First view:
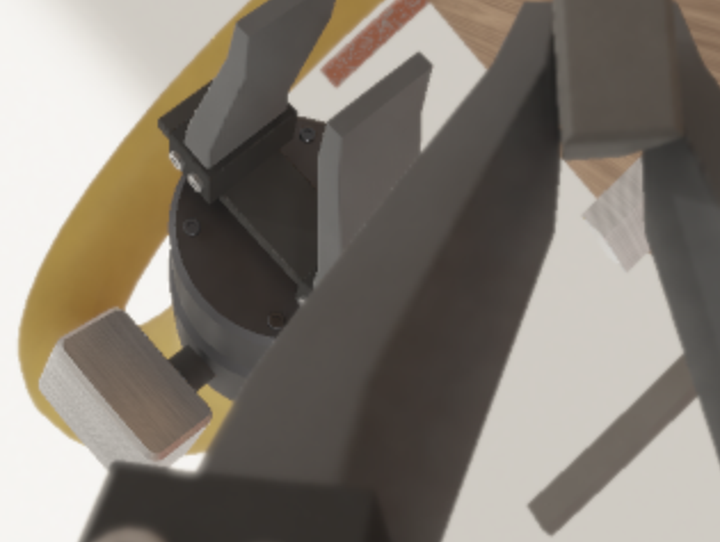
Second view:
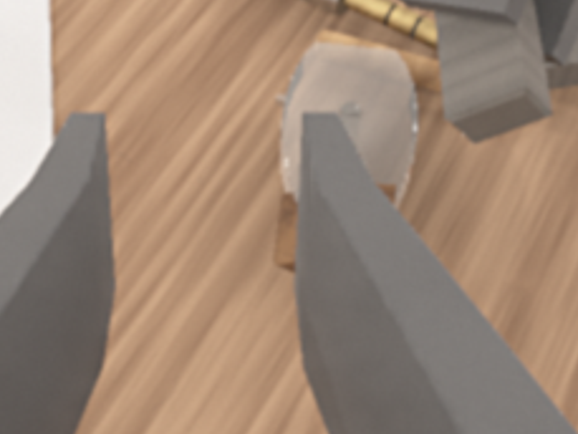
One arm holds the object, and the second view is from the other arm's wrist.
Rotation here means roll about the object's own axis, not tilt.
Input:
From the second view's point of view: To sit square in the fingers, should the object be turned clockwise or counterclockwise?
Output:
counterclockwise
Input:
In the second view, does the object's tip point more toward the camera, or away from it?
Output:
toward
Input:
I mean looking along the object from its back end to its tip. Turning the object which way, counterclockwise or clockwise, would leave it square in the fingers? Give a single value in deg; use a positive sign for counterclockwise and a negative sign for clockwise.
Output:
-4.2
